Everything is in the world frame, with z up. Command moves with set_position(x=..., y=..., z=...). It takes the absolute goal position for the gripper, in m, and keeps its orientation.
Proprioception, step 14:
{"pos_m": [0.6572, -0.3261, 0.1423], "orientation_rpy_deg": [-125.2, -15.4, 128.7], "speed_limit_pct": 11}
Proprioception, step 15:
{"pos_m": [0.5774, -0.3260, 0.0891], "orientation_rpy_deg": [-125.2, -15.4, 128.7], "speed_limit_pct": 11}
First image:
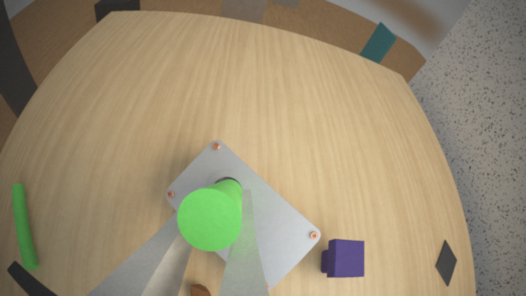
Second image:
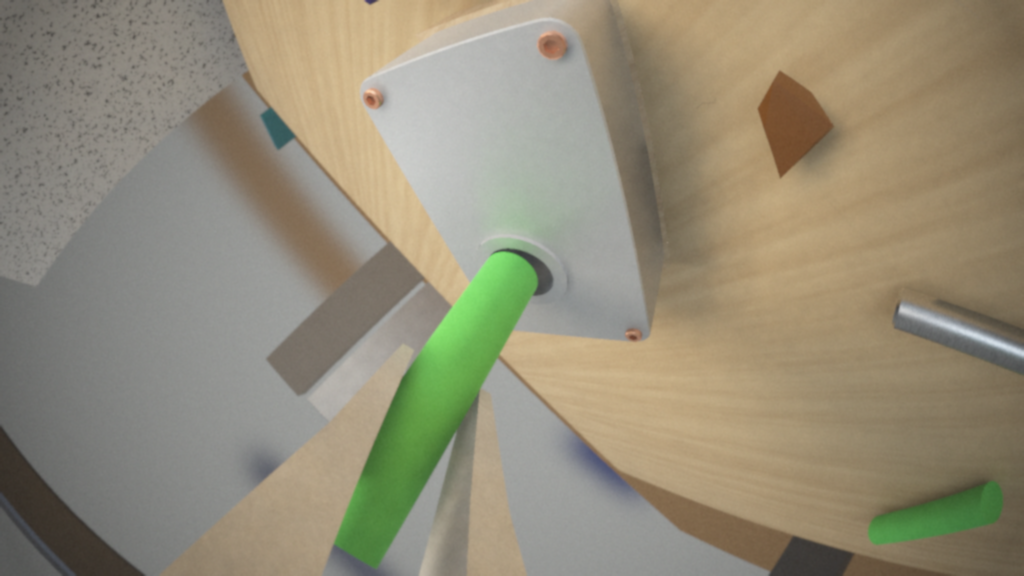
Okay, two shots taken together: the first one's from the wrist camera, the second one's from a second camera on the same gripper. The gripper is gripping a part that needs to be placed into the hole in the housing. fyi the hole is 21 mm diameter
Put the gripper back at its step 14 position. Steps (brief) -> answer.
Now at [0.5774, -0.3260, 0.0891]
Move by [0.0798, -0.0001, 0.0532]
x: 0.5774 + 0.0798 = 0.6572
y: -0.3260 - 0.0001 = -0.3261
z: 0.0891 + 0.0532 = 0.1423
So: set_position(x=0.6572, y=-0.3261, z=0.1423)
